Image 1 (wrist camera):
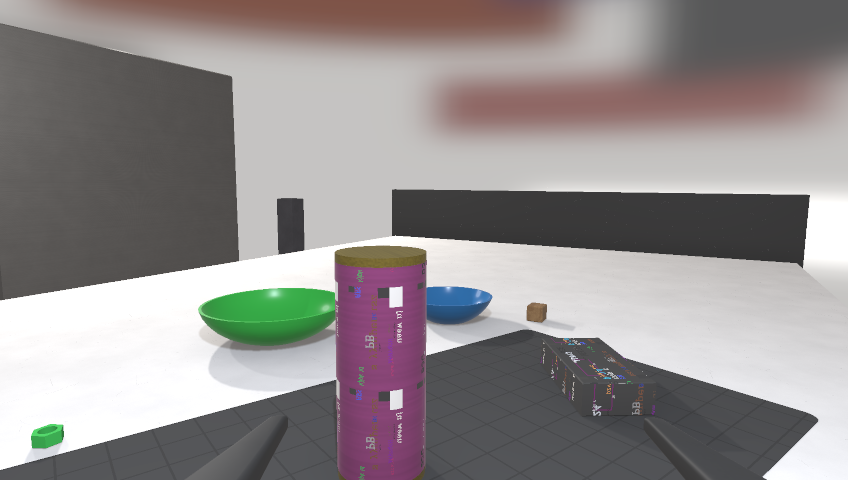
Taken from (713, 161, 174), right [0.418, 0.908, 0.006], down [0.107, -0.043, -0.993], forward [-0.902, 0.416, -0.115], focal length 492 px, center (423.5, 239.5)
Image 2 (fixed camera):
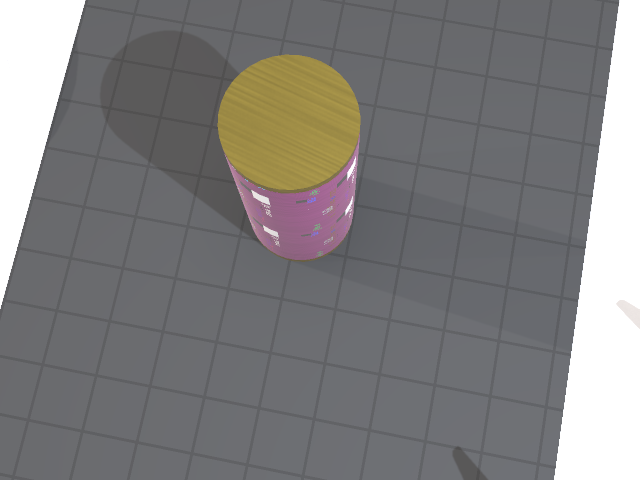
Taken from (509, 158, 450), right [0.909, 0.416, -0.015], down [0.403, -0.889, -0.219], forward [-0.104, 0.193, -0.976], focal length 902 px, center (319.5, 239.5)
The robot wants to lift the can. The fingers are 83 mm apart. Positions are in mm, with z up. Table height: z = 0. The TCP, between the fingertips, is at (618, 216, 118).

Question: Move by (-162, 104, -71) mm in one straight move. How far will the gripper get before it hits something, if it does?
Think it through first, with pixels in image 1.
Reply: Path of the gripper's tip: (465, 423) to (480, 383)
Height above the table: 118 mm to 47 mm
After 162 mm, a finger hits the can at (398, 385).
Answer: About 162 mm
